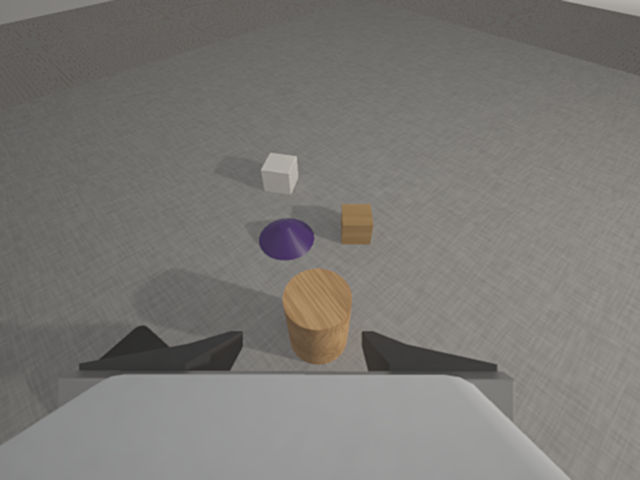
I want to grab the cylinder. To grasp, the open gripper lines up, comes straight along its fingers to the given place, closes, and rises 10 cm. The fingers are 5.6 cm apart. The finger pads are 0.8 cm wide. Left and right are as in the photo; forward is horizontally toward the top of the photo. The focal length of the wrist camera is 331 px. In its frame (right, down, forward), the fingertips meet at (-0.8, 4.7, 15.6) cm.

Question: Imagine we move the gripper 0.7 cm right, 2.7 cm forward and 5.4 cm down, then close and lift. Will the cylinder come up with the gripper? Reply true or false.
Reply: true

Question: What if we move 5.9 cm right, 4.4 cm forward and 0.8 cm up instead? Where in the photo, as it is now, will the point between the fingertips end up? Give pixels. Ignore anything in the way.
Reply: (413, 253)

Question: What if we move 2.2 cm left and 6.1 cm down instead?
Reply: (270, 380)

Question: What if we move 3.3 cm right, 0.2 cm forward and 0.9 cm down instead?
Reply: (369, 341)

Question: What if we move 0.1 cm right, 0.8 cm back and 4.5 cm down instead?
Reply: (308, 385)
